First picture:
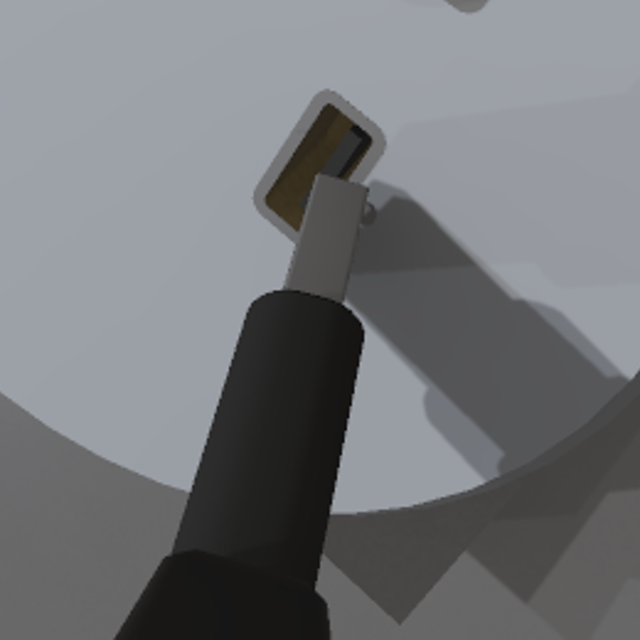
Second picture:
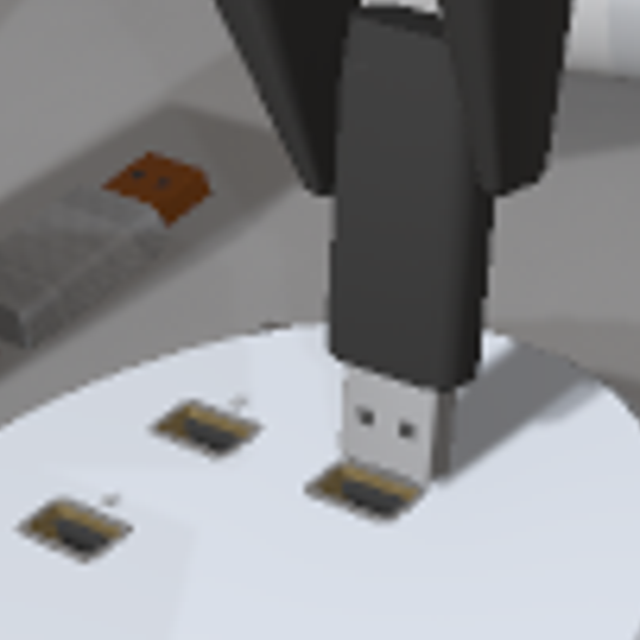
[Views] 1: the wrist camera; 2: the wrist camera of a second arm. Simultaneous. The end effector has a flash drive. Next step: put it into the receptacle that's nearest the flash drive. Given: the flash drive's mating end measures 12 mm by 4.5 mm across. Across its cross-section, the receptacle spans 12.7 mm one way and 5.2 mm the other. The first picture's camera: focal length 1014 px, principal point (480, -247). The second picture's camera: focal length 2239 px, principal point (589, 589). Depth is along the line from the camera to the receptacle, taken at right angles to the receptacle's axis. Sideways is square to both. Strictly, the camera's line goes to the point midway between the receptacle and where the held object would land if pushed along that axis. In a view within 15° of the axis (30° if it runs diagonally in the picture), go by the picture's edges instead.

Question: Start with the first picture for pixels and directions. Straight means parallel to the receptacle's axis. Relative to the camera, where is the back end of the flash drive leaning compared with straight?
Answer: Away from the camera
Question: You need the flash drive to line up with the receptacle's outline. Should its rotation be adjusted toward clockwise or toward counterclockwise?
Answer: It should be adjusted toward clockwise.
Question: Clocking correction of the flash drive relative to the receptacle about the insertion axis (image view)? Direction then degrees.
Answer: CW 13 deg
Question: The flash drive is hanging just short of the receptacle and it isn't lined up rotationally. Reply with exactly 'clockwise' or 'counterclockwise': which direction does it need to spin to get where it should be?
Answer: clockwise
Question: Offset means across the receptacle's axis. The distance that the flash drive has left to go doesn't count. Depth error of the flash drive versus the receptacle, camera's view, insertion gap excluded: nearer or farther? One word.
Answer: farther
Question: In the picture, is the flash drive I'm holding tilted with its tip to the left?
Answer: Yes
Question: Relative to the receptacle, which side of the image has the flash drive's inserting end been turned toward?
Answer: Left
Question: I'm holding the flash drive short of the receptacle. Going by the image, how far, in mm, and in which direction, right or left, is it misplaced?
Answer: 3.7 mm, right
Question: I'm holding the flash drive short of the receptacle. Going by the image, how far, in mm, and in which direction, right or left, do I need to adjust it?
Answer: 3.7 mm, left
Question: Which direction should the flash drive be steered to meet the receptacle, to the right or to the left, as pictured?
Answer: It should be steered to the left.
